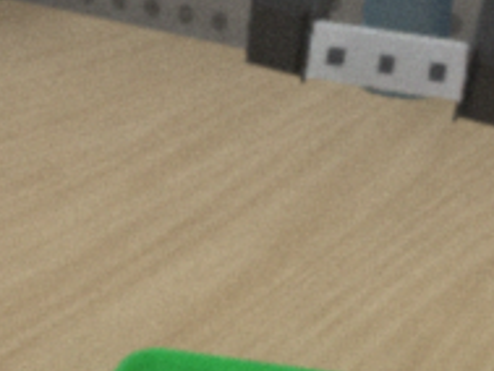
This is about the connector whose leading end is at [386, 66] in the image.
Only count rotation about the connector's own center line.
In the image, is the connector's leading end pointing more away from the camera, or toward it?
toward
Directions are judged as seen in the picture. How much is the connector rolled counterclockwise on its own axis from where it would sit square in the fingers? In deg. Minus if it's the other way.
5
